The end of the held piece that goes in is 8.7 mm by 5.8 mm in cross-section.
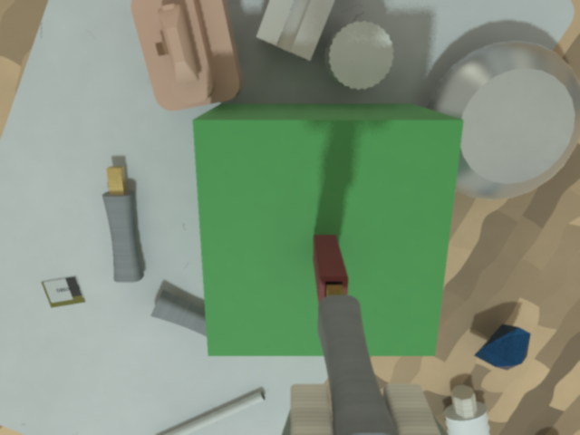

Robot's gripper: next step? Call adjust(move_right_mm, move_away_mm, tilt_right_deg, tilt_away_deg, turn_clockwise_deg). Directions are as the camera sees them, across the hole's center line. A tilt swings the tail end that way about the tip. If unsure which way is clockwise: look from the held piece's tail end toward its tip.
adjust(0.0, 0.0, 0, 0, 0)
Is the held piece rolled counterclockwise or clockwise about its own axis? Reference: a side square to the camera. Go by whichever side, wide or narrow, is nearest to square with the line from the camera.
Clockwise
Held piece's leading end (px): [333, 294]
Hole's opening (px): [333, 292]
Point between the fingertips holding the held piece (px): [354, 400]
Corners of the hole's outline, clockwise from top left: [325, 281], [342, 281], [341, 303], [324, 303]
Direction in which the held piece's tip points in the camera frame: [0.00, -0.31, 0.95]
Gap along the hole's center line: 0.0017 m
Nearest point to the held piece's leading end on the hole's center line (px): [333, 294]
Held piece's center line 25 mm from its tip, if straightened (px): [341, 333]
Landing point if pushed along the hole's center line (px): [333, 292]
